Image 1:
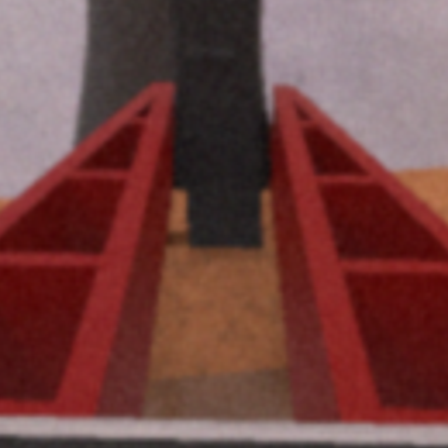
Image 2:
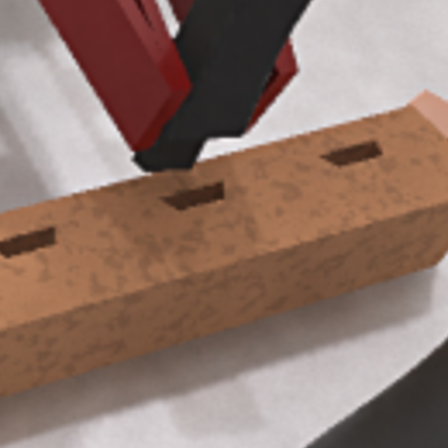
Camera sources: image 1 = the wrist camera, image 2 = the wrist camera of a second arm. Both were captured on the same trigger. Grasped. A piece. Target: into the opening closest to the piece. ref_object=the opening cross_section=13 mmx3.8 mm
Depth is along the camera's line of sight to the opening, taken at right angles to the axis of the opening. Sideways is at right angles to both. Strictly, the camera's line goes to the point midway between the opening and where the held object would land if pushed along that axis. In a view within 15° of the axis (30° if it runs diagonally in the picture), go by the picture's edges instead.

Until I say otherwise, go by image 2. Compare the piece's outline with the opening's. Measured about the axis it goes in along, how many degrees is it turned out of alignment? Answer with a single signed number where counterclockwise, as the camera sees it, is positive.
-13 degrees
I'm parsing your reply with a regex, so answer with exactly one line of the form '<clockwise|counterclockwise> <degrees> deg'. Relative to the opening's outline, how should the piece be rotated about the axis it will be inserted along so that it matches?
counterclockwise 13 deg
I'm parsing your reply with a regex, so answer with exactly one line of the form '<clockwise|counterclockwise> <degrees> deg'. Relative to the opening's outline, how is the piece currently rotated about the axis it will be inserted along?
clockwise 13 deg
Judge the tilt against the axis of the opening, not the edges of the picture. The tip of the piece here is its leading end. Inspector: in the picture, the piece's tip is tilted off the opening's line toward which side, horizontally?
Left
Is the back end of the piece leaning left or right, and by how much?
Right, 3°
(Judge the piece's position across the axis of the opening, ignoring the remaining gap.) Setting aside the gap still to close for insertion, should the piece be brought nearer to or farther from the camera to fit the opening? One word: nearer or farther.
nearer
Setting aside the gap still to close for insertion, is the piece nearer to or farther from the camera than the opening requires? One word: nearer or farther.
farther
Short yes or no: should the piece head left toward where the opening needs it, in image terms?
No
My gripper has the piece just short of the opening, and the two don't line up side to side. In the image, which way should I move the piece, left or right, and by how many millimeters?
Right, 7 mm
